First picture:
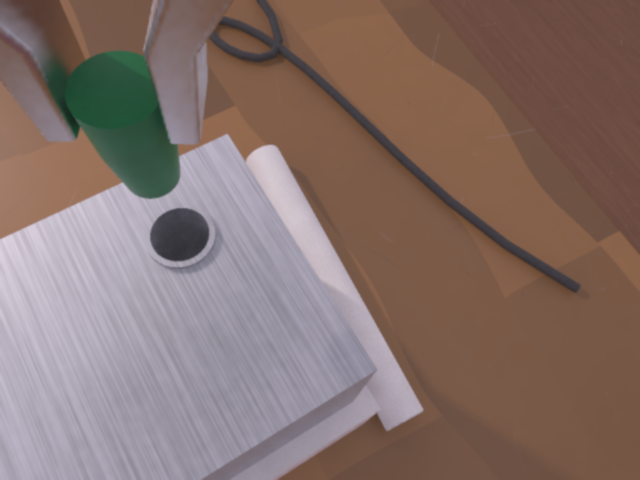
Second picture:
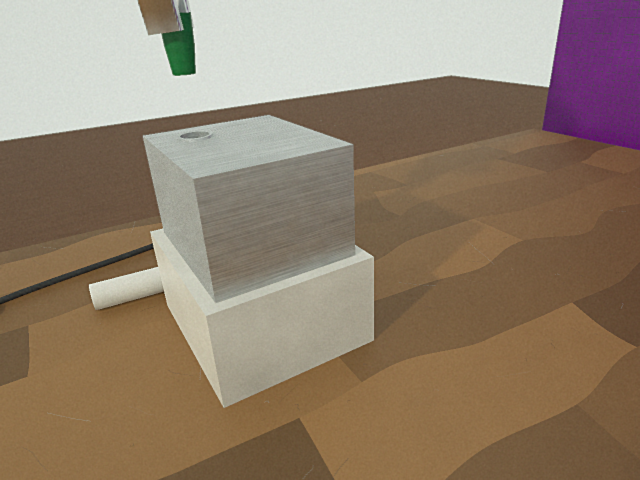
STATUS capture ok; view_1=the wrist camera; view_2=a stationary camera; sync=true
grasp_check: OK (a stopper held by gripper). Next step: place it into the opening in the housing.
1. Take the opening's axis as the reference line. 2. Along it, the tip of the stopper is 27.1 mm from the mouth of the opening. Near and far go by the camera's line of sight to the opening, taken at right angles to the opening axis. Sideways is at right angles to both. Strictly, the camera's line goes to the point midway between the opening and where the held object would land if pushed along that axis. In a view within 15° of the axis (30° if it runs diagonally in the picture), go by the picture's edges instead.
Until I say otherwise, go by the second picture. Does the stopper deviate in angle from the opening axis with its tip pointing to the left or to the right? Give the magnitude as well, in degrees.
0 degrees
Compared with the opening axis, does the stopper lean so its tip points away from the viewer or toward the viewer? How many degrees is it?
0 degrees
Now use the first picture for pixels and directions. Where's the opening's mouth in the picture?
(179, 234)
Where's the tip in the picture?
(152, 174)
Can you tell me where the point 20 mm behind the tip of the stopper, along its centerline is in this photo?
(123, 107)
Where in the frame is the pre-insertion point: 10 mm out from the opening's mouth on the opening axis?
(171, 215)
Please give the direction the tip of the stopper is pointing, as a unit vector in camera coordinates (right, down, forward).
[-0.06, 0.39, 0.92]
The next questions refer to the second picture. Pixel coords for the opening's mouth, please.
(194, 134)
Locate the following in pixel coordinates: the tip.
(184, 74)
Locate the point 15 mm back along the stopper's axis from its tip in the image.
(178, 37)
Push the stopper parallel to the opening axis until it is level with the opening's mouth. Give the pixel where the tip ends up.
(194, 134)
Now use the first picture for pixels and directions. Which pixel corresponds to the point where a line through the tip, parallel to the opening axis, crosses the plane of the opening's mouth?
(179, 234)
